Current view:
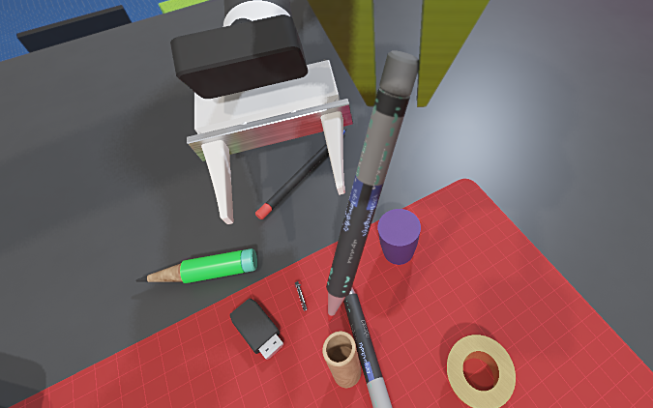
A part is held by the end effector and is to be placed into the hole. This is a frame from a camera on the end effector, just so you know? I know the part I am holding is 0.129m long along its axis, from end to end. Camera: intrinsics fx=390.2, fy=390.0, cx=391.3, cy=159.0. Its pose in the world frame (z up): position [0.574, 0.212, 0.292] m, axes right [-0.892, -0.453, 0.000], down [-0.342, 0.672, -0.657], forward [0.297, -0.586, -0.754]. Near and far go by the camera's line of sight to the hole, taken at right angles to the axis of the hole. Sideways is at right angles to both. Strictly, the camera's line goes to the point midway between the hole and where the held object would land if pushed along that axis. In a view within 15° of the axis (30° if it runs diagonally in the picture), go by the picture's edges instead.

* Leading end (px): (329, 320)
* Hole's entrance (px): (339, 348)
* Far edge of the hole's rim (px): (334, 335)
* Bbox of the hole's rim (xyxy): [326, 334, 351, 362]
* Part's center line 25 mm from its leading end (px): (340, 282)
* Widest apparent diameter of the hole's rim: 28 px
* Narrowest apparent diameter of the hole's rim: 25 px
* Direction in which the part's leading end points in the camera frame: [-0.26, 0.86, 0.44]
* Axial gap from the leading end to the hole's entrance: 47.4 mm
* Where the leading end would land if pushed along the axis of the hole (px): (339, 349)
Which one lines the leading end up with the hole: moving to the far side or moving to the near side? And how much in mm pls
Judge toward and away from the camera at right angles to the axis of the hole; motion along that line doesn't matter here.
0.7 mm to the far side
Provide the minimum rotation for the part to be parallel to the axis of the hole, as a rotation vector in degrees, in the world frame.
[-26, 4, 0]
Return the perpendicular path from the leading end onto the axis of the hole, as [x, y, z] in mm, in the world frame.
[0.5, -0.5, 0.0]
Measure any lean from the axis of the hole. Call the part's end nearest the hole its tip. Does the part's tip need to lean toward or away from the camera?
It needs to lean away from the camera.
